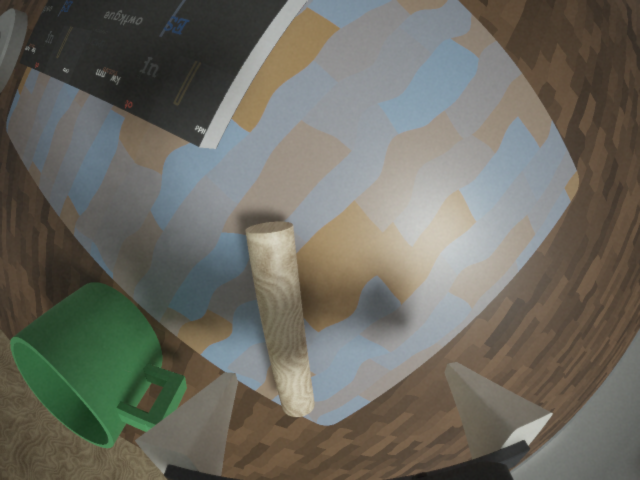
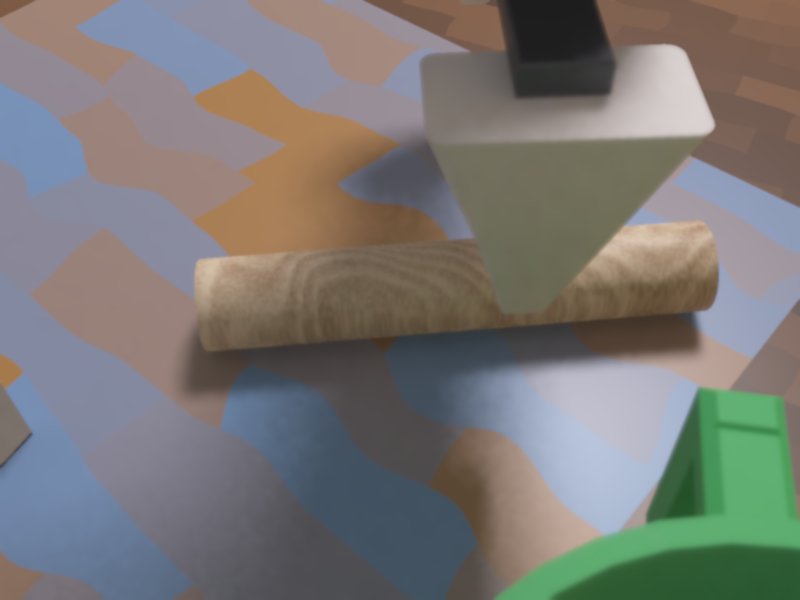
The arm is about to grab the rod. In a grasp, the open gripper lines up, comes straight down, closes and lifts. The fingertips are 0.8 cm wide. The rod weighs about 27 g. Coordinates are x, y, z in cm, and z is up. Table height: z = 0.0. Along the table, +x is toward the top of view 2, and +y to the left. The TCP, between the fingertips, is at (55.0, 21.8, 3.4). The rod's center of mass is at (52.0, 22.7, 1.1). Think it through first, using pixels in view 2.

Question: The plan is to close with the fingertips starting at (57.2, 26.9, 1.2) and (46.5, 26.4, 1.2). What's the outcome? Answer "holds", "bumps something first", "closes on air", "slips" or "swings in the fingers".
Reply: Open fingertips: (298, 142) and (279, 492)
Their height above the table: 1.2 cm
Way in: clear.
The fingers overlap it by 1.0 cm from their tips.
Width at the pads: 2.1 cm
Once gripped, the pads press on it about 5° from head-on.
Weight: about 27 g
Center of mass: (455, 285), 3.9 cm horizontally from the middle of where it's gripped
The pads can hold that.
Answer: holds
